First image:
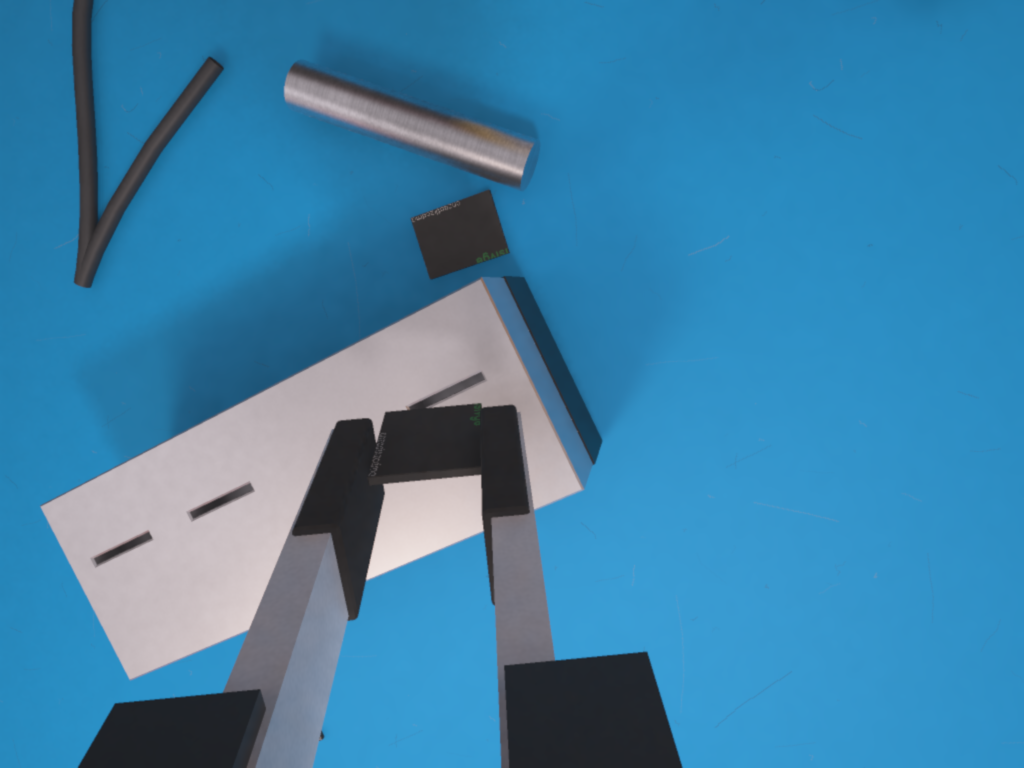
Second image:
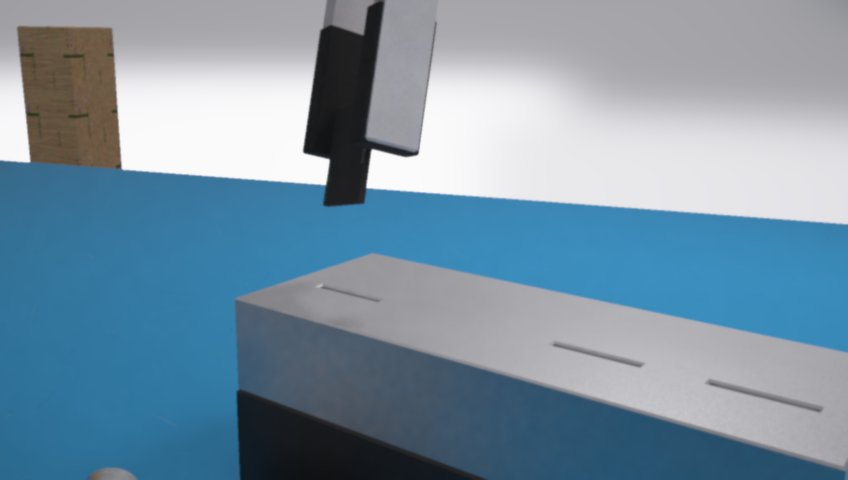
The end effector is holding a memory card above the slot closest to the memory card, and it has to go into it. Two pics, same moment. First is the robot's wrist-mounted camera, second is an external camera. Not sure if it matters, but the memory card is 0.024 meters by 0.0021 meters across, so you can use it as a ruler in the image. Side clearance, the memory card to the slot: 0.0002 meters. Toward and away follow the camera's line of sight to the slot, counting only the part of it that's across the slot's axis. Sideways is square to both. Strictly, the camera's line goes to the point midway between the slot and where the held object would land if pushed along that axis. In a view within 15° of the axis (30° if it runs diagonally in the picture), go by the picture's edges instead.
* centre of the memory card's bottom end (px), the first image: (433, 410)
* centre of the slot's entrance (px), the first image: (445, 393)
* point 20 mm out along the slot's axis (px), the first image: (423, 405)
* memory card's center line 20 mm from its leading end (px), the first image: (429, 448)
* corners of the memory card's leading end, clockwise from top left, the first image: (385, 411), (481, 402), (482, 410), (386, 419)
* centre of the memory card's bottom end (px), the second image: (342, 205)
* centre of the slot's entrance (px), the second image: (349, 292)
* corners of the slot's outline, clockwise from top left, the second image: (317, 286), (322, 284), (382, 299), (377, 301)
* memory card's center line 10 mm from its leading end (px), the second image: (347, 173)
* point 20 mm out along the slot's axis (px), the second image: (348, 230)
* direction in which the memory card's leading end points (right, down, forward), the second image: [-0.13, 0.99, -0.10]
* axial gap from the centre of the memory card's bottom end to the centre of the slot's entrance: 27.0 mm
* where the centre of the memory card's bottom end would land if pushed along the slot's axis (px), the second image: (343, 288)
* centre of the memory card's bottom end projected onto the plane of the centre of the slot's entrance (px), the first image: (462, 394)

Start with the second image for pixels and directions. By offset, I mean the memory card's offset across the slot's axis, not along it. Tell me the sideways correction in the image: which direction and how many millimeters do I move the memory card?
Right, 1.8 mm

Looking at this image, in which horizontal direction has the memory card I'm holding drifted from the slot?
To the left.

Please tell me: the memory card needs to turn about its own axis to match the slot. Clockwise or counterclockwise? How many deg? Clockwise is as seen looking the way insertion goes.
23 degrees counterclockwise

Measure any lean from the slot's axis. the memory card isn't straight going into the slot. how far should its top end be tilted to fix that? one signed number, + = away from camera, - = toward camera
-19°

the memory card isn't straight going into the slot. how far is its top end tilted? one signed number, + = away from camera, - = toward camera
+19°

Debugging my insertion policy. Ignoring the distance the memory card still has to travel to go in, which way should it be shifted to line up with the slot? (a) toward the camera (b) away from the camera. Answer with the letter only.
a

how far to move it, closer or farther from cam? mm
closer, 4.6 mm
